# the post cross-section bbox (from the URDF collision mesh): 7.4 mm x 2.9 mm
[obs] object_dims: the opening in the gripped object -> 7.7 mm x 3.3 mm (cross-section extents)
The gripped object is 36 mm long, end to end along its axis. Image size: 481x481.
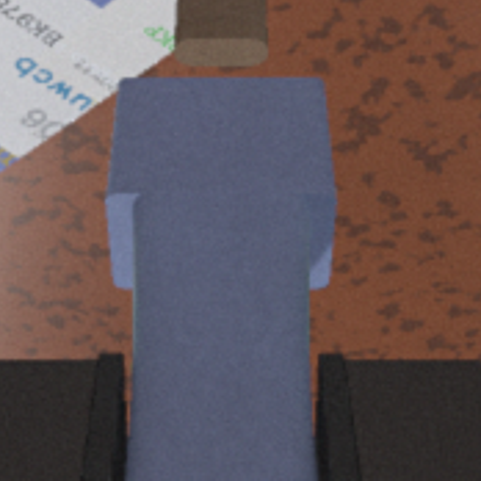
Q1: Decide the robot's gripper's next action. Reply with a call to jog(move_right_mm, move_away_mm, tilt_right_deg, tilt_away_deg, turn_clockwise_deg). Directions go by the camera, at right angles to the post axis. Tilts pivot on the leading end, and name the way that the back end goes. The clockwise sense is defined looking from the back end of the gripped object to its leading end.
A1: jog(0.0, 0.0, 0, 0, 0)
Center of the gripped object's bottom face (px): (221,122)
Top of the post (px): (221,52)
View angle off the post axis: 46 deg
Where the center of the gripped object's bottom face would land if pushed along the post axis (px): (221,52)
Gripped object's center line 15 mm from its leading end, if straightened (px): (220,320)
